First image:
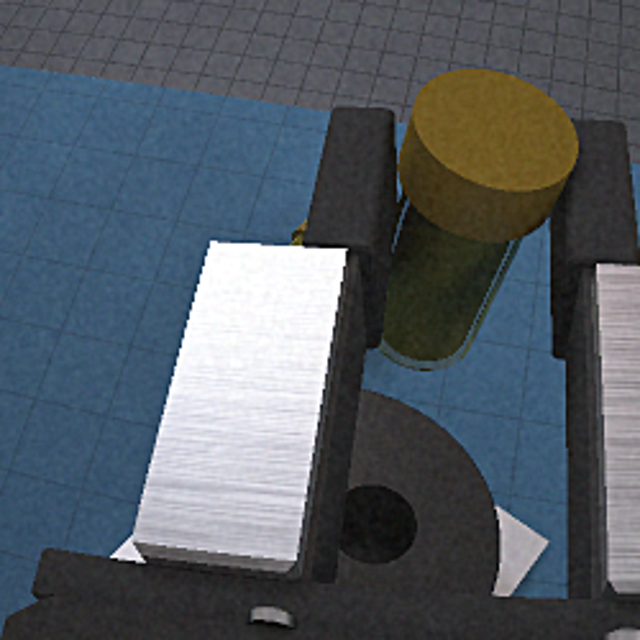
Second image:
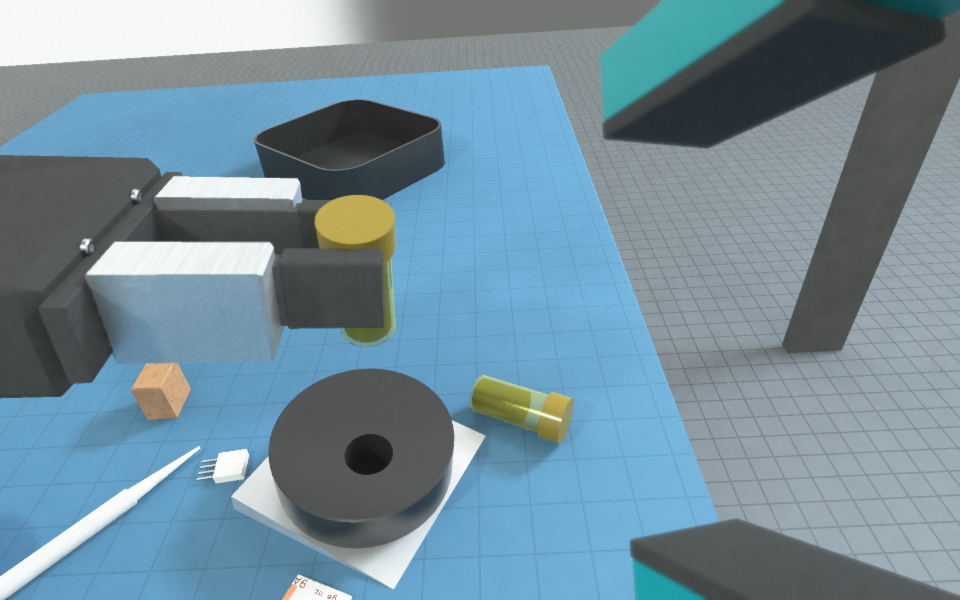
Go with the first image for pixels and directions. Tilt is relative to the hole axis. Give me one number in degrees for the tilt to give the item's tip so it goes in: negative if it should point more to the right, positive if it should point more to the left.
-5°

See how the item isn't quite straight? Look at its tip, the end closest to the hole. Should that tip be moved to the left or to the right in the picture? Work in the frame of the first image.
Right

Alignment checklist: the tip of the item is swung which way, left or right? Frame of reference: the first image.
left

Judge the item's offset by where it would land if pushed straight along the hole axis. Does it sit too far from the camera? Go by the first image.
Yes.

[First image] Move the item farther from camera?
No

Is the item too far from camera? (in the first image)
Yes
